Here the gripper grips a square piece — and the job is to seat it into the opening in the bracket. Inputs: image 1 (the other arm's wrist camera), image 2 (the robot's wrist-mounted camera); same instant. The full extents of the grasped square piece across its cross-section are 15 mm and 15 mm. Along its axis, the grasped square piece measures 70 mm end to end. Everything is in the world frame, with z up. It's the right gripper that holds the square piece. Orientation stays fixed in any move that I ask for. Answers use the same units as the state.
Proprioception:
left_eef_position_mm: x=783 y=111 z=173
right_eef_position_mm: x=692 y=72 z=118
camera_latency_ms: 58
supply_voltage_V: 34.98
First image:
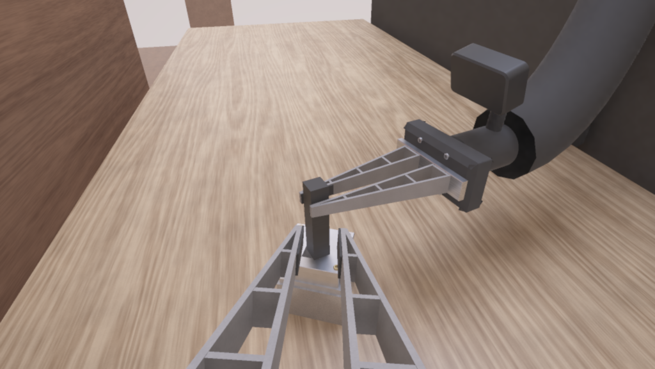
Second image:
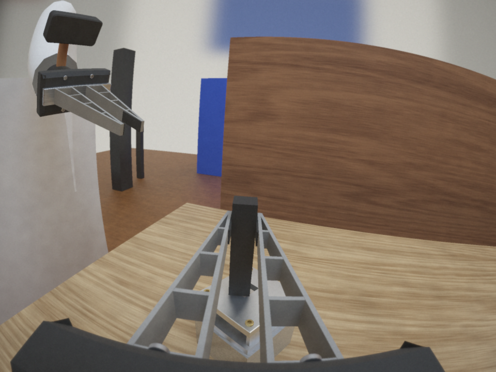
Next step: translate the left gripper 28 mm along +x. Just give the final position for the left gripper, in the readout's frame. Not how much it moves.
x=811 y=111 z=173
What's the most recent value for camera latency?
58 ms
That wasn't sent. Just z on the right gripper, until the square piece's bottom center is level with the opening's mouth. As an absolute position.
x=692 y=72 z=117
